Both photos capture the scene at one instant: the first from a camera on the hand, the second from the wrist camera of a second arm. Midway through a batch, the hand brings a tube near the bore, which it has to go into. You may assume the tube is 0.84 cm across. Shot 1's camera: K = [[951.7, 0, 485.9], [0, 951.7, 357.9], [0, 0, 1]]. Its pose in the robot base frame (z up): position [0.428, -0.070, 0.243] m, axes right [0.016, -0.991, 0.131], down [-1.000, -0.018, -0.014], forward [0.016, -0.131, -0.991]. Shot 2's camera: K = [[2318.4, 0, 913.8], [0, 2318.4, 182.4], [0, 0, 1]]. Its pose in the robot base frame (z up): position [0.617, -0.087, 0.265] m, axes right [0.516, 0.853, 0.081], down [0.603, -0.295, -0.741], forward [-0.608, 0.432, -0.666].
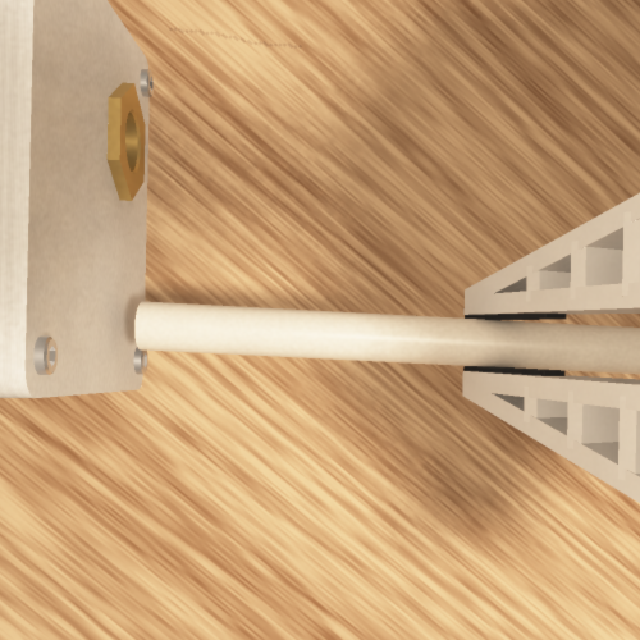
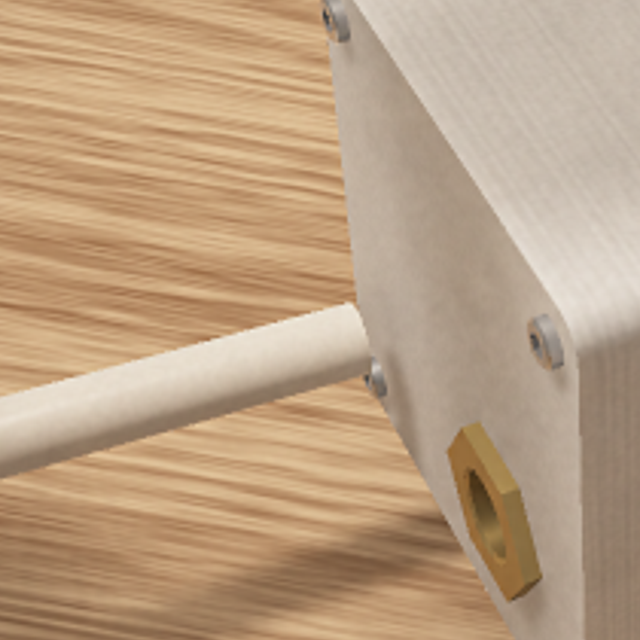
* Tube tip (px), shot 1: (141, 325)
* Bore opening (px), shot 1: (133, 142)
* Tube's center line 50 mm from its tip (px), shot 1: (430, 340)
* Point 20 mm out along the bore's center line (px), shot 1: (252, 147)
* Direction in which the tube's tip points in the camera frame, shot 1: [-1.00, -0.05, -0.08]
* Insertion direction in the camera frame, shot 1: [-0.99, -0.02, -0.13]
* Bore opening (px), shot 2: (484, 516)
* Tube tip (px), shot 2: (358, 338)
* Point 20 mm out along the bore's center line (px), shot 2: (299, 586)
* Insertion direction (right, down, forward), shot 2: [0.85, -0.29, 0.43]
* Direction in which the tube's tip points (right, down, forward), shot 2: [0.86, -0.24, 0.44]
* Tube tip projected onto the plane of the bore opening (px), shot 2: (373, 333)
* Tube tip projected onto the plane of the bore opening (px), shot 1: (131, 325)
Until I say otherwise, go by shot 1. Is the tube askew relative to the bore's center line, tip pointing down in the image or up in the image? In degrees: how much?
Up, 1°
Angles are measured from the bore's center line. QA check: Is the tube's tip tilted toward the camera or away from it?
The tip is tilted 3° away from the camera.
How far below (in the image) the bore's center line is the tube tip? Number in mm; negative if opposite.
31.4
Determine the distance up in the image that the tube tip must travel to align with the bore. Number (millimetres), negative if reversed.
31.4
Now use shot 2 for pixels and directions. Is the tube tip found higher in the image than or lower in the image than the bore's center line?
Higher
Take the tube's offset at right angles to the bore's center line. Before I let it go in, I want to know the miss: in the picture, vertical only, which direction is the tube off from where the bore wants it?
Up
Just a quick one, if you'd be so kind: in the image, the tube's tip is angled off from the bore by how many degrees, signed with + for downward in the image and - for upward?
+3°
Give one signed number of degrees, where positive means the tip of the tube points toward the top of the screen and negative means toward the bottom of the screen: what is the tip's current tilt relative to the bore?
-3
